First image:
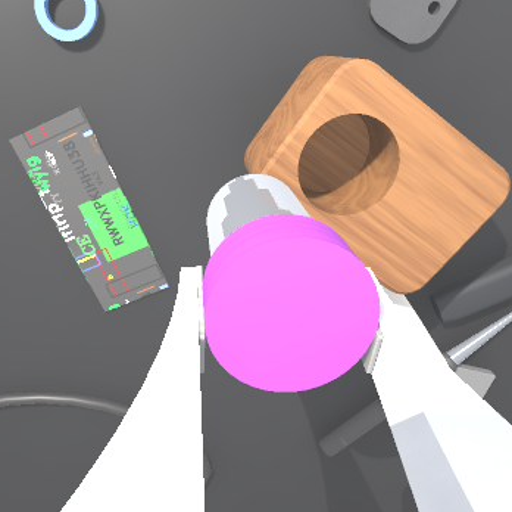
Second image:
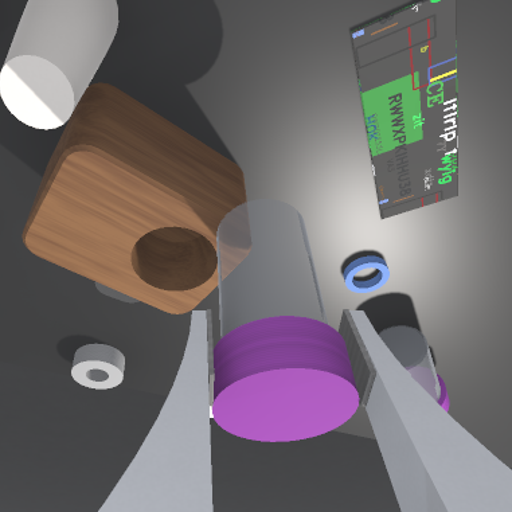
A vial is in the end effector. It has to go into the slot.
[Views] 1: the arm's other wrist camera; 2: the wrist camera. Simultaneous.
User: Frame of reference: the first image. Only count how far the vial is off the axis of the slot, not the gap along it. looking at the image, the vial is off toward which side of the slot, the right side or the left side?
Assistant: the left side
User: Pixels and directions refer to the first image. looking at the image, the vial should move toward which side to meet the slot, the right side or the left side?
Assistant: the right side
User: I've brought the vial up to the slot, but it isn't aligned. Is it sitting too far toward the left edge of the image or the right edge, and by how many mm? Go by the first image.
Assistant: The left edge, 28.2 mm
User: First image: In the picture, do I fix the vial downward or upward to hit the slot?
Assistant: Fix it upward in the picture.
